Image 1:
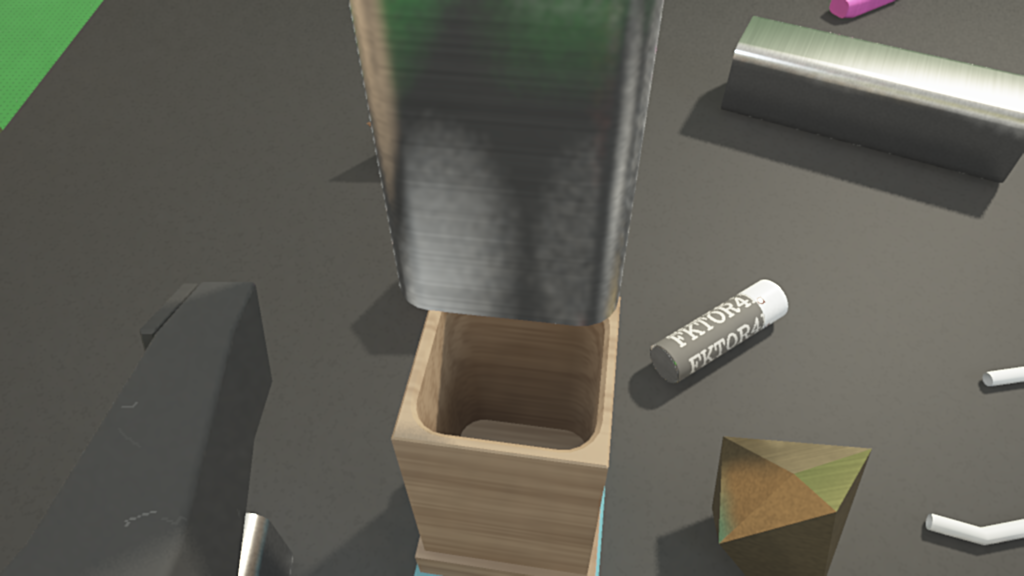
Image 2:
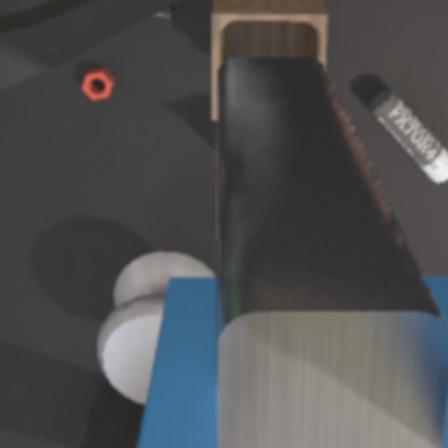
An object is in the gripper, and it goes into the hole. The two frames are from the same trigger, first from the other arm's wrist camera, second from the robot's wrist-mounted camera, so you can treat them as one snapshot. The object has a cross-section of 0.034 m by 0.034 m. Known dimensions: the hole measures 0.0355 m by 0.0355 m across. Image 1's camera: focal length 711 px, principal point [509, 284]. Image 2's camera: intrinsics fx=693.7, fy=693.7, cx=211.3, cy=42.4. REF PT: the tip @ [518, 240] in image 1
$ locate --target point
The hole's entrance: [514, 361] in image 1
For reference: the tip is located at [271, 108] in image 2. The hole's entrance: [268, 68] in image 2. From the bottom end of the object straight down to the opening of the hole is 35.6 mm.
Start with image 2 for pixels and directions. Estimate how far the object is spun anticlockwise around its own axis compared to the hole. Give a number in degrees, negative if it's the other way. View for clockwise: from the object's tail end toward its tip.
0
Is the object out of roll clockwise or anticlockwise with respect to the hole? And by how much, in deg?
0°
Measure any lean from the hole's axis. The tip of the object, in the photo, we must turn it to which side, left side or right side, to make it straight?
right
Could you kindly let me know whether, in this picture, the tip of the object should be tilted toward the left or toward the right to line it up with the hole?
The tip should be tilted toward the right.
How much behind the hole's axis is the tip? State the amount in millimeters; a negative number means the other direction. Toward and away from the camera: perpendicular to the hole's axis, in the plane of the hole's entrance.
1.1
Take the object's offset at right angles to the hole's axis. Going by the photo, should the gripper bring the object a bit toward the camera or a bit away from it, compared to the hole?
A bit toward the camera, 1.1 mm.
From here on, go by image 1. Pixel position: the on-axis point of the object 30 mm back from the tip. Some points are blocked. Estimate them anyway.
[517, 77]
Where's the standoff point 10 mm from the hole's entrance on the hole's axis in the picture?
[513, 332]
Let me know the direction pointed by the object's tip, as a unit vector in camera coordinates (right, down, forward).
[0.01, 0.69, 0.73]
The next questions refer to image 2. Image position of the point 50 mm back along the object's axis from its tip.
[287, 186]
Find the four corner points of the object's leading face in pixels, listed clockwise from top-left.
[216, 57], [327, 56], [323, 158], [217, 158]
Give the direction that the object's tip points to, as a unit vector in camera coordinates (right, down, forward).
[0.00, -0.29, 0.96]
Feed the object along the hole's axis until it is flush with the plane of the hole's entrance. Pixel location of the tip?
[268, 71]
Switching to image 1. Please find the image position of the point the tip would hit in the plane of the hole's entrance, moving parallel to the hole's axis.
[519, 361]
